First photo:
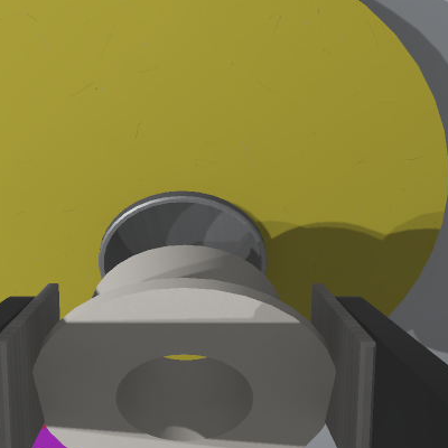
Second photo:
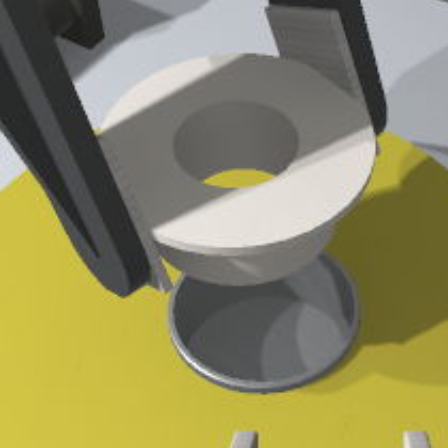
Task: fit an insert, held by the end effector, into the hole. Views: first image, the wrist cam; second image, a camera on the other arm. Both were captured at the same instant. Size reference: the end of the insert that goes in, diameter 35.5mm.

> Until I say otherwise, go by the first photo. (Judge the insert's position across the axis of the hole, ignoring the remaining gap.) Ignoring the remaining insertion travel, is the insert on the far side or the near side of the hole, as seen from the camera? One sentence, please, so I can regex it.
It is on the near side.
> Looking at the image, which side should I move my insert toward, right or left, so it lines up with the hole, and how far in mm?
Left, 0.7 mm
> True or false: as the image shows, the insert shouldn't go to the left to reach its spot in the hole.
False
